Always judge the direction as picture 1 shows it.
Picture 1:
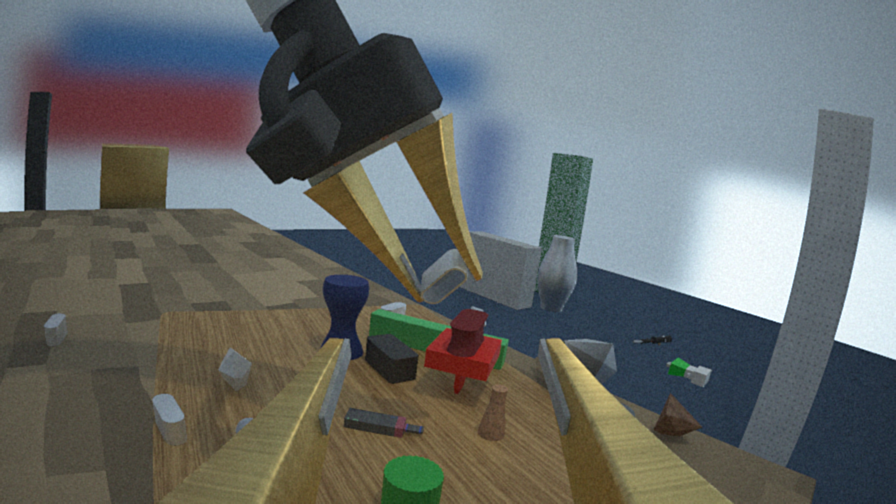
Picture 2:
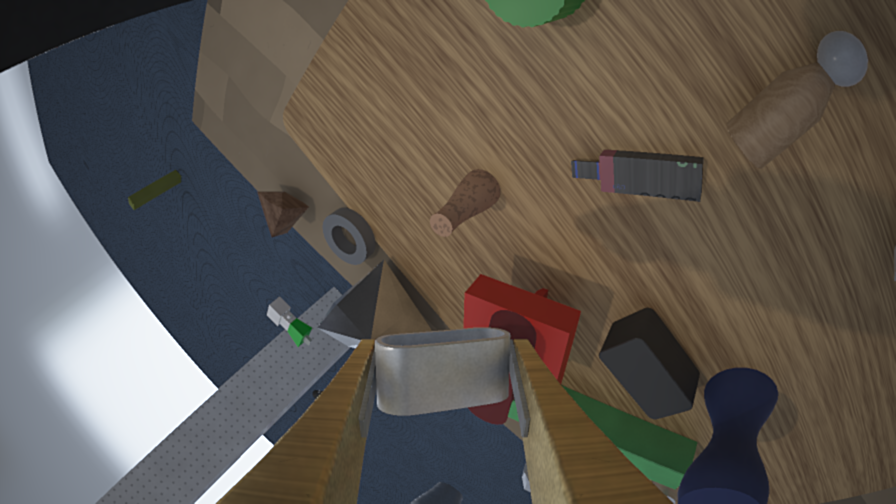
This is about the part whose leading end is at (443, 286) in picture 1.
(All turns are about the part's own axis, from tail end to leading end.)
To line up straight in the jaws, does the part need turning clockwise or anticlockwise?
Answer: Clockwise
